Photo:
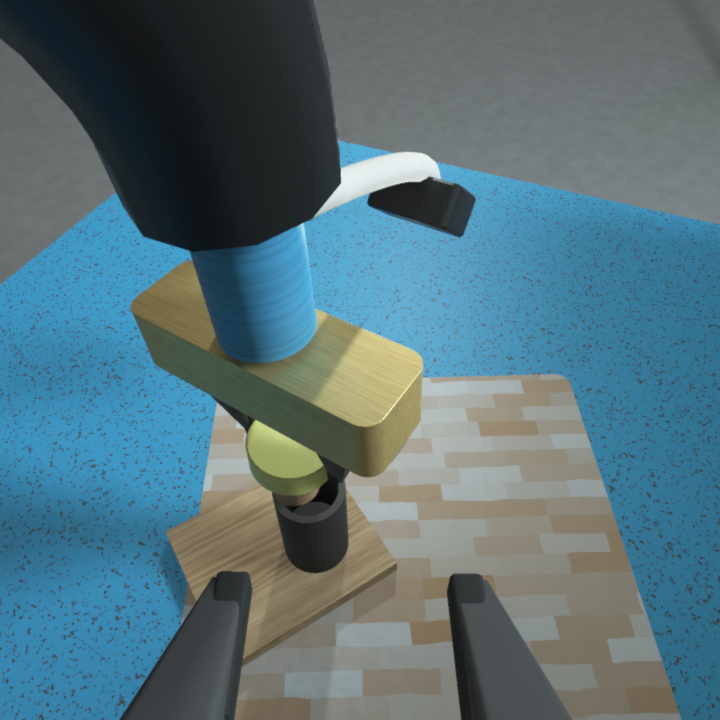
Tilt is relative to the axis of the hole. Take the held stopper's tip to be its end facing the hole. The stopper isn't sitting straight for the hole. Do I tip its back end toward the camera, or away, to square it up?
Away
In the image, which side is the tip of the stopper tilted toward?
Left
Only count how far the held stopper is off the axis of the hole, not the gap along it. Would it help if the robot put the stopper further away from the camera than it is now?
No
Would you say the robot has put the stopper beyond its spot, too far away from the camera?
Yes
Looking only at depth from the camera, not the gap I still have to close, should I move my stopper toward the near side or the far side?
Toward the near side.
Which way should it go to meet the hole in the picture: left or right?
Right
